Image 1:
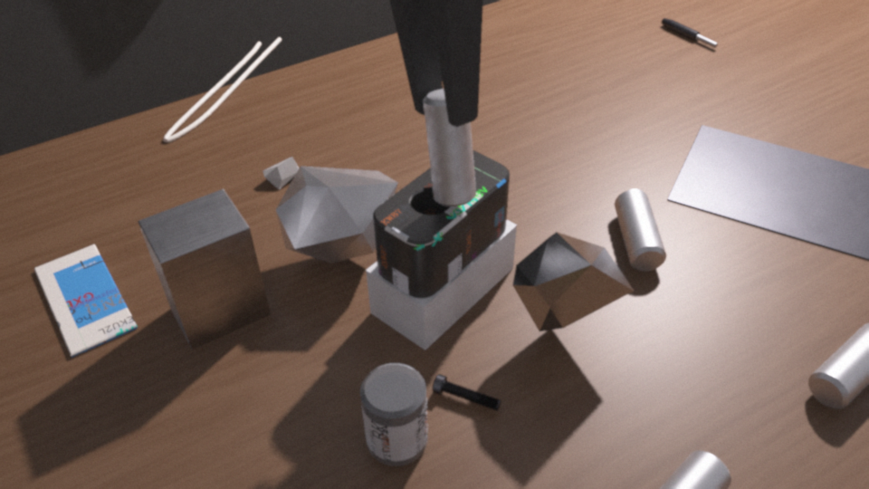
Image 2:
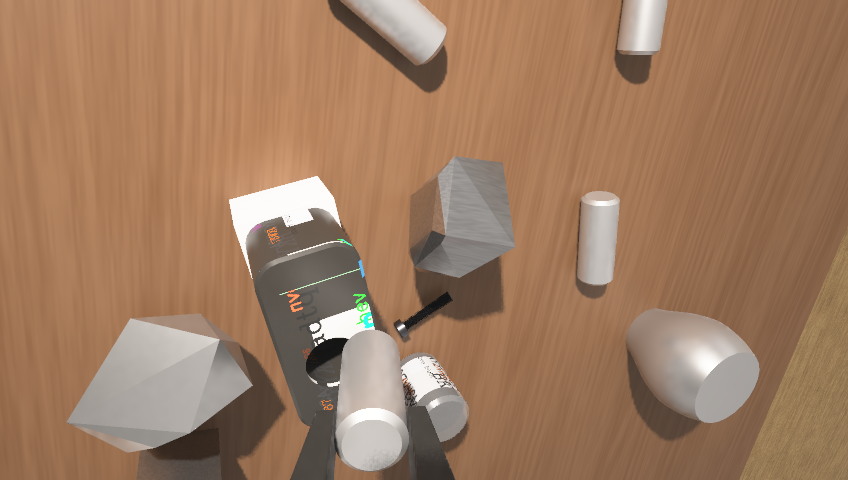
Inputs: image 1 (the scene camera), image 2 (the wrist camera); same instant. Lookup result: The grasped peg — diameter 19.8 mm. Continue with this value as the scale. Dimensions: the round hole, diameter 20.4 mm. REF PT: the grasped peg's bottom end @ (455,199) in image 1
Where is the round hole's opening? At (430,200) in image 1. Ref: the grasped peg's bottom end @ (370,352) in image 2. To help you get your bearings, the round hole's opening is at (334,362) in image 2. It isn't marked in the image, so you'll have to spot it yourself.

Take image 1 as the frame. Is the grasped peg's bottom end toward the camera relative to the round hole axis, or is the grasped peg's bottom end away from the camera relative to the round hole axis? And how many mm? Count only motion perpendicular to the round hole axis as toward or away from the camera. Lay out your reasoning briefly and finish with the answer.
Image 1: tip at (455,199), round hole at (430,200)
Image 2: tip at (370,352), round hole at (334,362)
Let g be the gap along the axis, d the offset away from image 1's camera, and s the offset to the right in image 1
s ≈ 11.5 mm
In image 1 it looks 0.6 mm out along the axis: 0.75 g + 0.66 d - 0.01 s = 0.6
In image 2 it looks 2.0 mm out along the axis: 0.59 g - 0.65 d - 0.47 s = 2.0
Solving: g = 6.1 mm, d = -5.9 mm
=> toward, 5.9 mm

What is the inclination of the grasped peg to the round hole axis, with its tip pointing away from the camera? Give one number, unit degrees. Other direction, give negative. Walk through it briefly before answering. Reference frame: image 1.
If it were straight, the grasped peg would be seen about 49° from end-on
It's seen about 65° from end-on
Its back end leans 65 - 49 = 16° away from the camera, so its tip points toward the camera
=> -16

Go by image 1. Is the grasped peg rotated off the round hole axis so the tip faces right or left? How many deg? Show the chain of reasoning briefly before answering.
Tip at (455,199)
30 mm back along its center line: (449,138)
If it were straight, that would be at (455,147)
The difference has a component of 6.0 px left
At about 2.26 px/mm, that's 6.0 / 2.26 = 2.7 mm
Its back end leans asin(2.7 / 30) = 5° that way, so its tip points right
=> right, 5°
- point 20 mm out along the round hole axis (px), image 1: (430,167)
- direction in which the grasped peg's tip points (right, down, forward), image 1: [0.10, 0.87, 0.47]
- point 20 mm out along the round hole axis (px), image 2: (348,396)
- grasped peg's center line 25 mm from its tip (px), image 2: (371,392)
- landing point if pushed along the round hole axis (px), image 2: (366,343)
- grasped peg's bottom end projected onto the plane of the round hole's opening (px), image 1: (455,208)

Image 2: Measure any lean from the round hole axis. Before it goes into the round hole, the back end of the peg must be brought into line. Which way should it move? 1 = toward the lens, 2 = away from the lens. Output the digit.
2

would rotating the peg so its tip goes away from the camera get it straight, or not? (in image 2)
no

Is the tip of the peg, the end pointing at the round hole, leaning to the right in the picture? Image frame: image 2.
Yes

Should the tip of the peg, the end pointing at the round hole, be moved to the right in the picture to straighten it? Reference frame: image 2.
No
